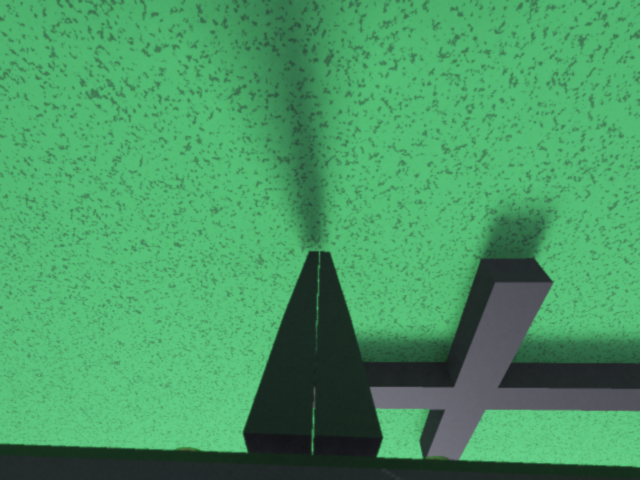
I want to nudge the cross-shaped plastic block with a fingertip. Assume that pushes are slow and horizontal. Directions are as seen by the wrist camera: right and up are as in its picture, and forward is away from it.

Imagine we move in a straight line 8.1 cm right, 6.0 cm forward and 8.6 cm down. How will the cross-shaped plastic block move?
It slides, and turns counterclockwise by about 35° (seen from above).

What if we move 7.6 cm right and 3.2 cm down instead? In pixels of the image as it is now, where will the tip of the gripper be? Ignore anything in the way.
(552, 369)

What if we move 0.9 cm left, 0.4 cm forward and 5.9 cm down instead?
(292, 441)

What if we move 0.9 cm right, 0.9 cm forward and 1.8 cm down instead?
(343, 318)
